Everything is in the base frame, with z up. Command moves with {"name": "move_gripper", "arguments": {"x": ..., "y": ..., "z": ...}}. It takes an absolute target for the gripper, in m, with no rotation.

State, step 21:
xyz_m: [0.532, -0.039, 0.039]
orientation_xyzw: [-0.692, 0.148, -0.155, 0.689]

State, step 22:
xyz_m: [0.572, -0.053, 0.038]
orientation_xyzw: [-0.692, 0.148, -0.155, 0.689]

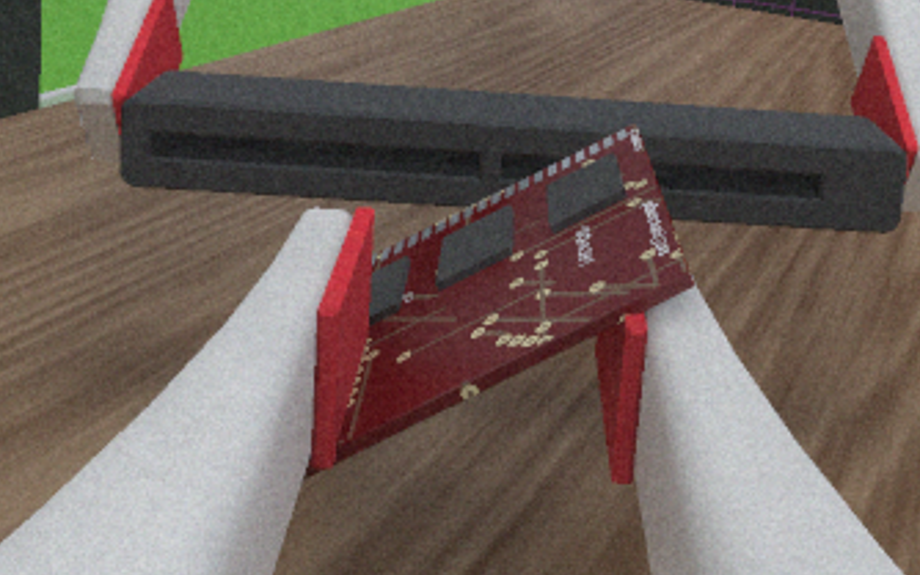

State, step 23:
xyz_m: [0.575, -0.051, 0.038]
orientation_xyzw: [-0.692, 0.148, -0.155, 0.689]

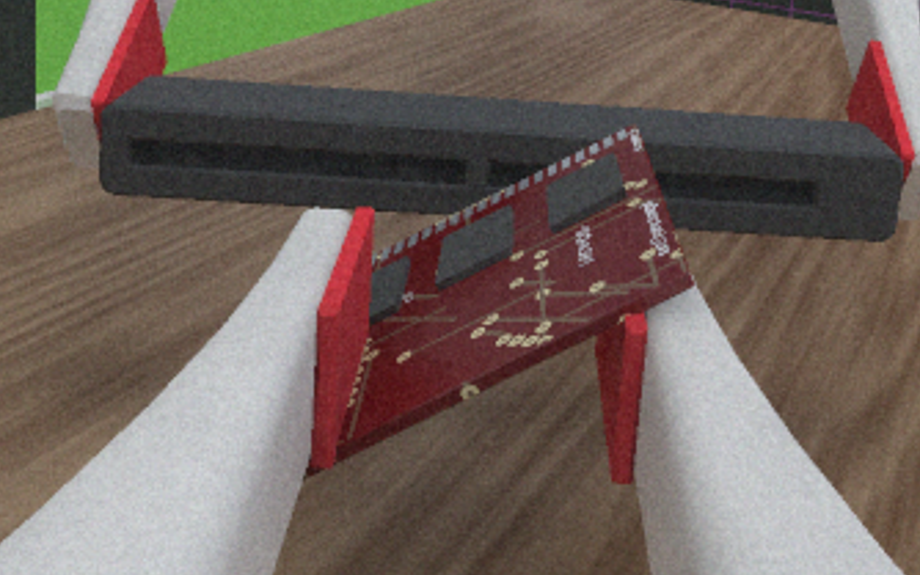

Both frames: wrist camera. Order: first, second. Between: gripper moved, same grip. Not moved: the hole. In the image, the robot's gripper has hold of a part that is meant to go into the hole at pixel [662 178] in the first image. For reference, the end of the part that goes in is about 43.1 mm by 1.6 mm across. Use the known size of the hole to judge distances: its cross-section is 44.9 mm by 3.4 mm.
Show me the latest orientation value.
[-0.692, 0.148, -0.155, 0.689]
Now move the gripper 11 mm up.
{"name": "move_gripper", "arguments": {"x": 0.575, "y": -0.051, "z": 0.049}}
